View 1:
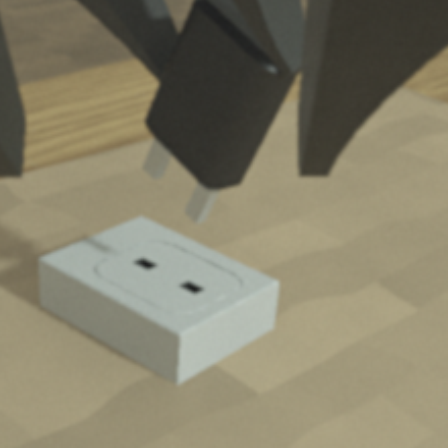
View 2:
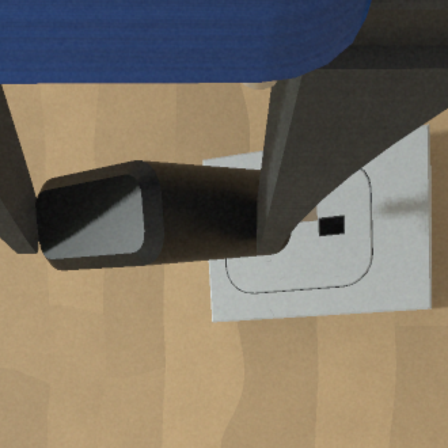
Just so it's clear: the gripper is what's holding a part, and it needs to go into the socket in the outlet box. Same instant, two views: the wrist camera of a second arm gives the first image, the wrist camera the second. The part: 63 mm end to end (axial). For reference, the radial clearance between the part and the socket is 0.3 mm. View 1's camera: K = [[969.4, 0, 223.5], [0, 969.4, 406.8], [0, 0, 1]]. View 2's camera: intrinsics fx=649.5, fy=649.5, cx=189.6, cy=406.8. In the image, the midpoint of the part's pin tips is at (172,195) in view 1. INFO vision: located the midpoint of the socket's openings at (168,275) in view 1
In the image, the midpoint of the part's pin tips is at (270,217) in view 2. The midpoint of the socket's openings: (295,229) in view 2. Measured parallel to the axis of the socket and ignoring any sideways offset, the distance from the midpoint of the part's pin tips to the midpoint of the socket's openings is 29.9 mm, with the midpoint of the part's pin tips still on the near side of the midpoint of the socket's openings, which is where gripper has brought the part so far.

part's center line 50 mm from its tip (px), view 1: (233,63)
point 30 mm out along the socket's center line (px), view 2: (271,217)
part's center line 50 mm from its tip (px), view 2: (133,219)
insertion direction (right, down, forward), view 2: [0.35, -0.14, 0.92]
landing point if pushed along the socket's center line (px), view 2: (294,229)
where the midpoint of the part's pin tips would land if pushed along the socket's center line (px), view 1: (168,275)

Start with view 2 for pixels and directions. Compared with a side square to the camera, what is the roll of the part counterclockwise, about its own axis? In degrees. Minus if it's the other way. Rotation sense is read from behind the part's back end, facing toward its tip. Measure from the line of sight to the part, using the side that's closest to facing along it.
4

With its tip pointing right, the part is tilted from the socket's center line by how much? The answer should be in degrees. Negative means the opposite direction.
21

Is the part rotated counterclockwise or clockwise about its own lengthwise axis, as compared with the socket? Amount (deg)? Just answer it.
clockwise, 3°

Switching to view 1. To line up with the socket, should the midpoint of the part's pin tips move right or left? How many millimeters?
left, 0.1 mm

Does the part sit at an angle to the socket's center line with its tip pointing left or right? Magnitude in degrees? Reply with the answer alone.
left, 19°

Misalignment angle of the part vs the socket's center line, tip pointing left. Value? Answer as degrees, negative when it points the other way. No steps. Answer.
19
